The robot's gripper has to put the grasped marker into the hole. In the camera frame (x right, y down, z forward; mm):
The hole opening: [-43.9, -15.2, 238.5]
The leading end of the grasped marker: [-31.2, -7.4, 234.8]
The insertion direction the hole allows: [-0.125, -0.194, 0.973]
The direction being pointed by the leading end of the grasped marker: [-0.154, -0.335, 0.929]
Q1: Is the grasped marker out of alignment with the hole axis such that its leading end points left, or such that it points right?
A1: Left

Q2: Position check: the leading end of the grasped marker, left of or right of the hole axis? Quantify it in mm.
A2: 12.0 mm right

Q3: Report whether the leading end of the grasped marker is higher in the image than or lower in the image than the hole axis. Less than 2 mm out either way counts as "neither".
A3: Lower

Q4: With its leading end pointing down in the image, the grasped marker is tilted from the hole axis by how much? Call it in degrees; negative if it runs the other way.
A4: -8
